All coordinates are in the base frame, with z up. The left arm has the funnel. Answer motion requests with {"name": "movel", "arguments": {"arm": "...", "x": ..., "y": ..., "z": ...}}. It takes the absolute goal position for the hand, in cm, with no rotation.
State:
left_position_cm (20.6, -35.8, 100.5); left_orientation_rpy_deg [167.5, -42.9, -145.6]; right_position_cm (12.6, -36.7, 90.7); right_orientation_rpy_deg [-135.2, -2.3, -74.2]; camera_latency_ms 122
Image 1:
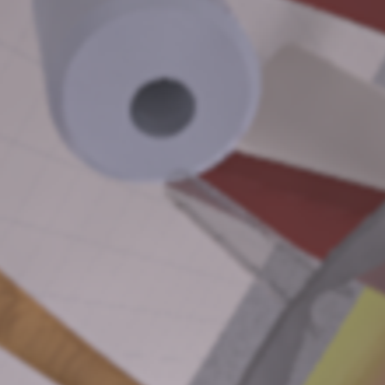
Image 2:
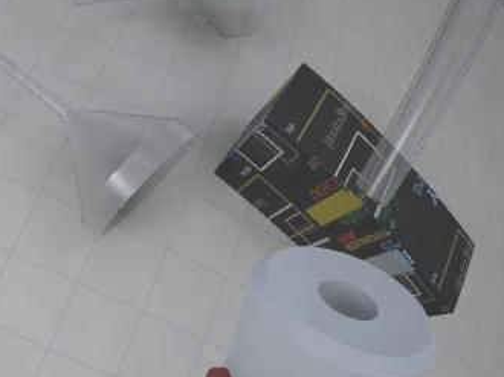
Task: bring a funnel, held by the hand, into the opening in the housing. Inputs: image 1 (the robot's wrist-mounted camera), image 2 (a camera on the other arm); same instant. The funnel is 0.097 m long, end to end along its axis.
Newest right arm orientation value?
[-135.2, -2.3, -74.2]
